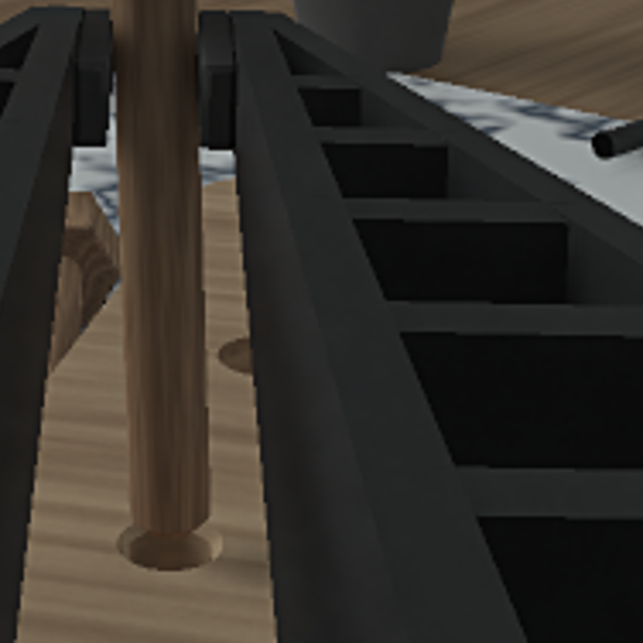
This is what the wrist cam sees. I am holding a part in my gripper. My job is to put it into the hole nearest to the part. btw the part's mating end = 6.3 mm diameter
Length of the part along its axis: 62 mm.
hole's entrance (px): [170, 543]
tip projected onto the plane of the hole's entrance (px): [170, 554]
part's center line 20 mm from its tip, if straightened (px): [170, 276]
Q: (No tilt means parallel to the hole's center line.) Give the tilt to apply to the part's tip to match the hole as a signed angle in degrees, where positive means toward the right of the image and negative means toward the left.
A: -1.8°
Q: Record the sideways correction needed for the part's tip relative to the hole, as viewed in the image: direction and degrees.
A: Left, 1.8°
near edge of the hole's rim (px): [170, 565]
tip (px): [170, 524]
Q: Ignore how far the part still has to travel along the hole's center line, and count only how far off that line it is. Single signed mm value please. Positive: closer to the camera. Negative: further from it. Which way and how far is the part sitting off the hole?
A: 1.7
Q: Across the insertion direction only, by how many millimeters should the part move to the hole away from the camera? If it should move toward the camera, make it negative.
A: +1.7 mm
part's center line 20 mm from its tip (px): [162, 276]
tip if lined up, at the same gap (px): [170, 513]
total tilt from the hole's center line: 1.8°
